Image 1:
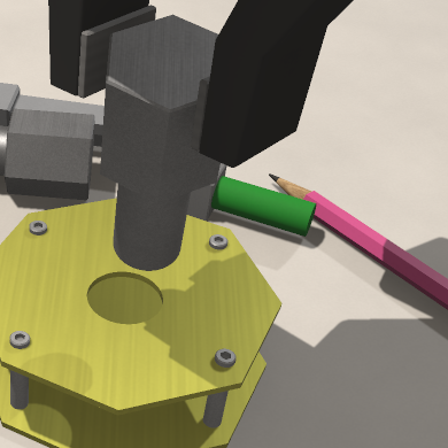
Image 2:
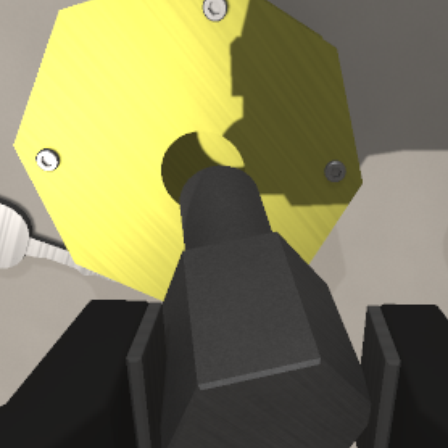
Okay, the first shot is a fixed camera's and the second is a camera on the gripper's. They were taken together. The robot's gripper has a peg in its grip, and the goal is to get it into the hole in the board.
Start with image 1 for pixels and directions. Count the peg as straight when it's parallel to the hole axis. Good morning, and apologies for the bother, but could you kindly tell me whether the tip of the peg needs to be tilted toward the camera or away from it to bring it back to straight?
Toward
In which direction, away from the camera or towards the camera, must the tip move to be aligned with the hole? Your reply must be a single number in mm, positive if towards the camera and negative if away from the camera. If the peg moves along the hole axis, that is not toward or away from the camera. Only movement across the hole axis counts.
-2
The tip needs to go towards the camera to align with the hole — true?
No
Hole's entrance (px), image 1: x=124, y=297
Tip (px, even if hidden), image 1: x=146, y=248
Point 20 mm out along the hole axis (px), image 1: x=130, y=241
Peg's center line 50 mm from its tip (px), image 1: x=164, y=108
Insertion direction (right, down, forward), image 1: [-0.01, 0.76, 0.65]
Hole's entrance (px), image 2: x=203, y=173
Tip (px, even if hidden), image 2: x=219, y=197
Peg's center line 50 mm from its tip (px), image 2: x=256, y=363
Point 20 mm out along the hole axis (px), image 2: x=199, y=202
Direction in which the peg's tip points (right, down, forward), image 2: [-0.19, -0.65, 0.74]
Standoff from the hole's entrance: 20 mm
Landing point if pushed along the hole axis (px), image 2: x=220, y=169
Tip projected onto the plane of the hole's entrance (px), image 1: x=139, y=303
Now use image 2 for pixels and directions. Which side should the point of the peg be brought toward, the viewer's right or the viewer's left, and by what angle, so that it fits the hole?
The viewer's right, 9°
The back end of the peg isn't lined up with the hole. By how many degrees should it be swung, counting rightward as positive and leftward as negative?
-9°
